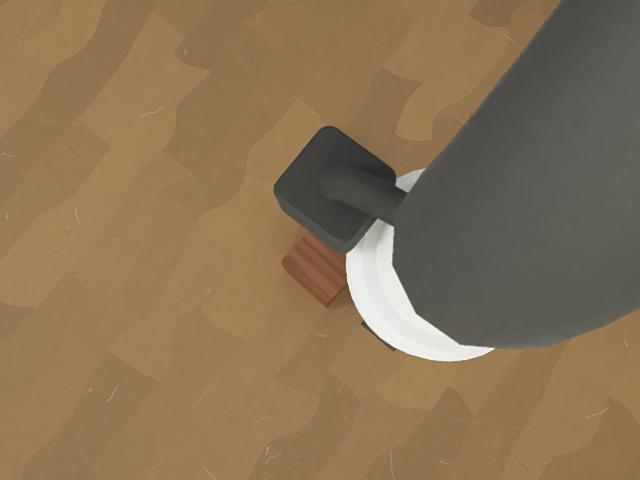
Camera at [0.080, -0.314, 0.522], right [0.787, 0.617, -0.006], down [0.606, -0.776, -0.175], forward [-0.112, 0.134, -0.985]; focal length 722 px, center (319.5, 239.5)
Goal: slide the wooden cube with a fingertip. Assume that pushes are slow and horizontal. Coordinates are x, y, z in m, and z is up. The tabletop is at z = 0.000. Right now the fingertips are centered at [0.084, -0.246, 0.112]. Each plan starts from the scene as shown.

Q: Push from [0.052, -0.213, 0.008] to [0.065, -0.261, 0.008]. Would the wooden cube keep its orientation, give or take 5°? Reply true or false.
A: false

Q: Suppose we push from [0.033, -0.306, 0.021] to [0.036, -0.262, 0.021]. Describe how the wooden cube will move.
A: It slides along with almost no turn.

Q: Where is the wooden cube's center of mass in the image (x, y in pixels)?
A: [324, 263]
